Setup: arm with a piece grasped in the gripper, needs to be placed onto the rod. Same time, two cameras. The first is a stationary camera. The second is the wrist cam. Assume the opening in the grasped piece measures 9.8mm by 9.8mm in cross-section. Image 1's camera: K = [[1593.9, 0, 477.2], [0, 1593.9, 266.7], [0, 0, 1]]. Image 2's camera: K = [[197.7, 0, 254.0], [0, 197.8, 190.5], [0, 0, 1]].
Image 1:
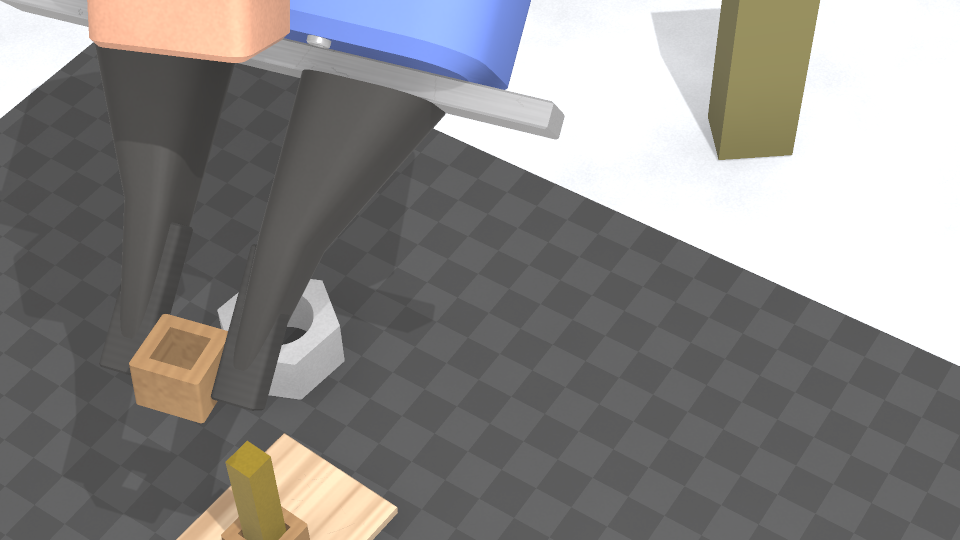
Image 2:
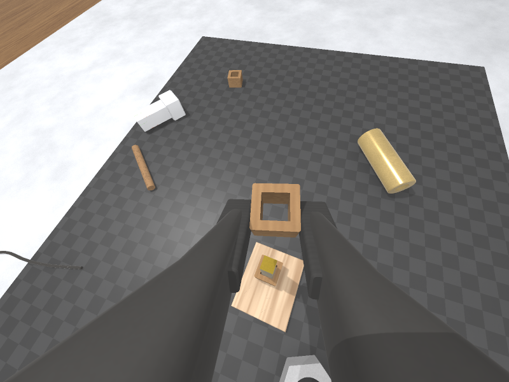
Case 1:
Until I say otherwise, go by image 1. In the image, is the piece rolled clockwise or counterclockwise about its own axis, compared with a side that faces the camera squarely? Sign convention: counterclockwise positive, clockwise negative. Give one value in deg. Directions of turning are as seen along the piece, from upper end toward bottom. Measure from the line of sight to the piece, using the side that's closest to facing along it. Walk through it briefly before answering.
Across its bottom, its midline runs from (152, 378) to (220, 398)
Square to the camera, that would run from (148, 394) to (223, 382)
So it's rolled about 33° clockwise
Answer: -33
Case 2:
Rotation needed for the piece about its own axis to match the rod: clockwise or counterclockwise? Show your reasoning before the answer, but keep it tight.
Across its bottom, its midline runs from (152, 378) to (220, 398)
Matched to the rod, that would run from (159, 370) to (213, 405)
So it's rolled about 18° counterclockwise
Answer: clockwise
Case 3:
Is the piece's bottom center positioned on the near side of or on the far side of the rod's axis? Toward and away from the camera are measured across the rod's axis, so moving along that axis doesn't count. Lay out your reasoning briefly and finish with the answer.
Bottom at (186, 388), rod at (248, 459)
Gap along the axis ≈ 45.5 mm
Pushed straight on, it lands at (216, 501)
Its miss has a component of 32.3 px to the near side
Scale that way ≈ 3.37 px/mm
Offset = 32.3 / 3.37 = 9.6 mm
Answer: near side
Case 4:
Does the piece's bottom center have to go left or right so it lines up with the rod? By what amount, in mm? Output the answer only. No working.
right, 9.9 mm
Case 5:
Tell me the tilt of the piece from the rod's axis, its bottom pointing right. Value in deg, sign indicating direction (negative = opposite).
-4
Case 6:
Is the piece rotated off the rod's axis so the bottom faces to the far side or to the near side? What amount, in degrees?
near side, 4 degrees
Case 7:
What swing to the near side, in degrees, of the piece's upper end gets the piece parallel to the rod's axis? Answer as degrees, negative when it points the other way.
+4
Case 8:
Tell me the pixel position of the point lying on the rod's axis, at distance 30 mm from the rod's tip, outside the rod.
(231, 386)
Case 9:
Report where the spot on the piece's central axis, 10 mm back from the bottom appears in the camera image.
(181, 357)
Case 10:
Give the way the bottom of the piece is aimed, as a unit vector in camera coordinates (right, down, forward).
[-0.03, 0.72, 0.70]
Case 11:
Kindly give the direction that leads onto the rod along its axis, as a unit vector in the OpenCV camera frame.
[0.02, 0.66, 0.75]
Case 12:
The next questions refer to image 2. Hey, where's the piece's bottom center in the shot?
(275, 215)
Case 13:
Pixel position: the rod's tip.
(268, 264)
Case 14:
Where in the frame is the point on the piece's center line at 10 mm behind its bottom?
(275, 208)
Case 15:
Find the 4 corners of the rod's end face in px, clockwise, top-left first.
(264, 255), (277, 260), (272, 274), (259, 268)
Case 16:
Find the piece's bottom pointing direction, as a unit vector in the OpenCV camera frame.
[0.09, 0.36, 0.93]
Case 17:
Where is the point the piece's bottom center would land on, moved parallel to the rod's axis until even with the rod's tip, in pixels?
(273, 240)
